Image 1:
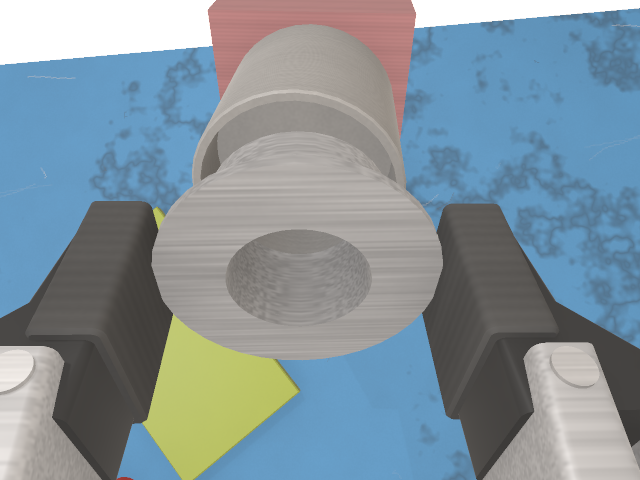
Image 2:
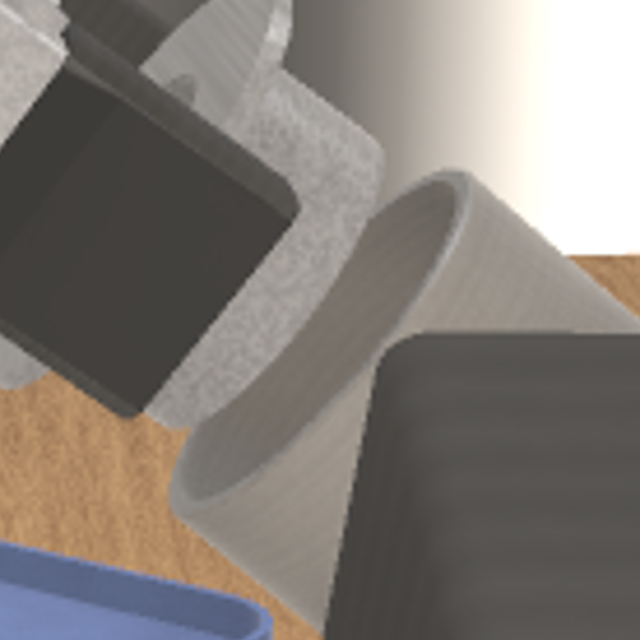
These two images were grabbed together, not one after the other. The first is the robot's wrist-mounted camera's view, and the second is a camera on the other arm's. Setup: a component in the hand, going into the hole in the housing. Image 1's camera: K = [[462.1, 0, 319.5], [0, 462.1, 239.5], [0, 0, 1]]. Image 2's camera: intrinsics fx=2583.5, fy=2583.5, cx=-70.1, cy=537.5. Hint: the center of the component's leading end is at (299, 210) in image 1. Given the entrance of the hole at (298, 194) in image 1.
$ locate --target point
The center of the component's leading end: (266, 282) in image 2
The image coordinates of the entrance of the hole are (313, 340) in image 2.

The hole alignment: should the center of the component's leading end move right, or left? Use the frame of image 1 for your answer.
Left
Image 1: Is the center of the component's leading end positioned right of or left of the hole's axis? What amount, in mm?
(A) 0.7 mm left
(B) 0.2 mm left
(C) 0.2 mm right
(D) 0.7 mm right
D
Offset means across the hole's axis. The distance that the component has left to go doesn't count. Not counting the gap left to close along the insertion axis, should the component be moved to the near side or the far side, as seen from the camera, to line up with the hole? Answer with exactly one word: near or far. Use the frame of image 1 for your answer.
far
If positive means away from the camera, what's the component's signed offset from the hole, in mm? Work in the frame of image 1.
-1.5 mm
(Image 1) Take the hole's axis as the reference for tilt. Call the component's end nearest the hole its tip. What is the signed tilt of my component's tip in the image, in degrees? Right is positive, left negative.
-5.4°
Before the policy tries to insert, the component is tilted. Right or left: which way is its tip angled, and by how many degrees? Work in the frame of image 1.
Left, 5.4 degrees
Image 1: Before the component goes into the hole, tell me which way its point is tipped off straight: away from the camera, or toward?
Toward
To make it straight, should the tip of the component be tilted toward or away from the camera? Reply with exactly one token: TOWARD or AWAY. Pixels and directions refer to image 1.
AWAY
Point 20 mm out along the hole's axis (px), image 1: (286, 266)
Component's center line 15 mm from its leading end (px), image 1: (299, 273)
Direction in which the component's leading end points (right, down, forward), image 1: [-0.03, -0.69, 0.72]
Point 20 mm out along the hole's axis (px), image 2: (147, 201)
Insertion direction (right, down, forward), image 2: [0.77, 0.61, 0.18]
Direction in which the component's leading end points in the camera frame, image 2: [0.81, 0.54, 0.25]
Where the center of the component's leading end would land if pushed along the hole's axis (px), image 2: (324, 331)
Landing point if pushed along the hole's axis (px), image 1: (302, 188)
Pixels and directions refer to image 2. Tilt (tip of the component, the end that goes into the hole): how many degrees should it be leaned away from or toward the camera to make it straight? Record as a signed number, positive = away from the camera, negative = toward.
-4.6°
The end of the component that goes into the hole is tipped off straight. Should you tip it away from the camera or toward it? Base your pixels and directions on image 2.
toward
